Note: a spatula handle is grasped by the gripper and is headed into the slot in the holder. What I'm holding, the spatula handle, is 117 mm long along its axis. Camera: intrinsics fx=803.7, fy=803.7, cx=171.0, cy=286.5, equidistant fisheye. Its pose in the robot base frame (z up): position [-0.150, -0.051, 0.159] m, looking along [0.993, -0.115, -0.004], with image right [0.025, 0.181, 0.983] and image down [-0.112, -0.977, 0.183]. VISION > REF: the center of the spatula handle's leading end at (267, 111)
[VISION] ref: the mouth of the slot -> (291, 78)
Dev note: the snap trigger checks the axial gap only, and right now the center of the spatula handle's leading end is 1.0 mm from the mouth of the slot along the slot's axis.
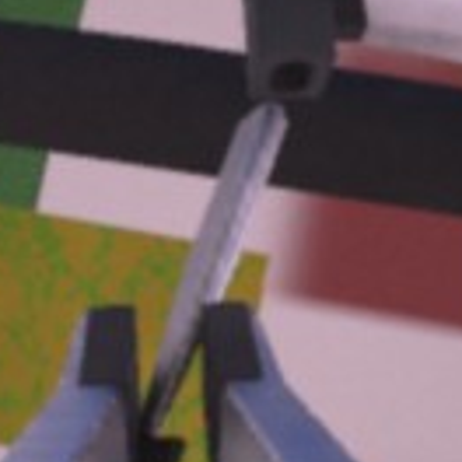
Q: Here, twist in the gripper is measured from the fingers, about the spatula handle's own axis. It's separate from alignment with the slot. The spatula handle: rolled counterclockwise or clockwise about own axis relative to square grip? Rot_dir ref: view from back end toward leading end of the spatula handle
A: Clockwise
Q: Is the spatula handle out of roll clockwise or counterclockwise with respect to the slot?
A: Clockwise
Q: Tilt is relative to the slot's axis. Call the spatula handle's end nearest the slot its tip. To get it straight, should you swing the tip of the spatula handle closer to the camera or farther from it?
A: closer
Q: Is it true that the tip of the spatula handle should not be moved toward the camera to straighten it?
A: No
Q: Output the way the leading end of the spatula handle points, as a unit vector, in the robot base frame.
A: [0.44, 0.88, 0.17]
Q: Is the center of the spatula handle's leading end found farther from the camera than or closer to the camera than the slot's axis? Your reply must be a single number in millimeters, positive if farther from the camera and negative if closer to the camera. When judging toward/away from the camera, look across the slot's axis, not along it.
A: +15.6
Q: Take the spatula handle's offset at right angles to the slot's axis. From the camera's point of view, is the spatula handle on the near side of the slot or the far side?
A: The far side.
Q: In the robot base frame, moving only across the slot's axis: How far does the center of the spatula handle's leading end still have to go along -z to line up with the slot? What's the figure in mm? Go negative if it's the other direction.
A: -2.7
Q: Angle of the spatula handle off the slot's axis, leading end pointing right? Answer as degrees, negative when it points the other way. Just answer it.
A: +20
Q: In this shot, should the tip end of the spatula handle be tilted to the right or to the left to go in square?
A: It should be tilted to the left.
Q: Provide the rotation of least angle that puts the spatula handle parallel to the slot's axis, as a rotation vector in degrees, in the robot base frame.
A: [-21, 8, 11]
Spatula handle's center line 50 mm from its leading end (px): (192, 311)
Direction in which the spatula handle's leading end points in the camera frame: [0.34, -0.88, 0.33]
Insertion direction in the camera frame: [-0.03, -0.99, 0.15]
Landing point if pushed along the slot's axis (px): (266, 106)
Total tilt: 25°
